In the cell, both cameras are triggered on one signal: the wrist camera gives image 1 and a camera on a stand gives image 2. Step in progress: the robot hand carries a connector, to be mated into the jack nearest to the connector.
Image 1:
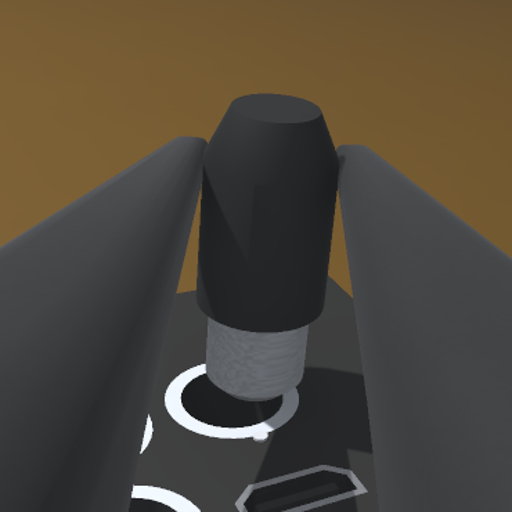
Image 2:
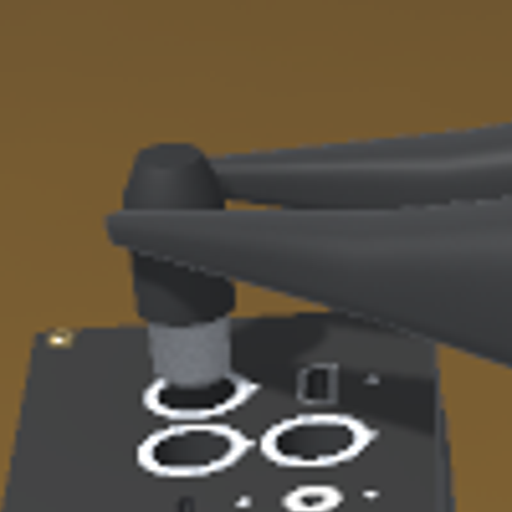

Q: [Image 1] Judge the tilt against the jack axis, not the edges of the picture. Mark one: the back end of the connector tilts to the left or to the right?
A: right
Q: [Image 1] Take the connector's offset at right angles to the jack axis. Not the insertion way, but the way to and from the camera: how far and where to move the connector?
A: 2.0 mm closer to the camera
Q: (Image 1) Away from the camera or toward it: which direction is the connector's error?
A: Away from the camera.
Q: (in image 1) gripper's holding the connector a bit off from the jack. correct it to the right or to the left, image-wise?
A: to the left
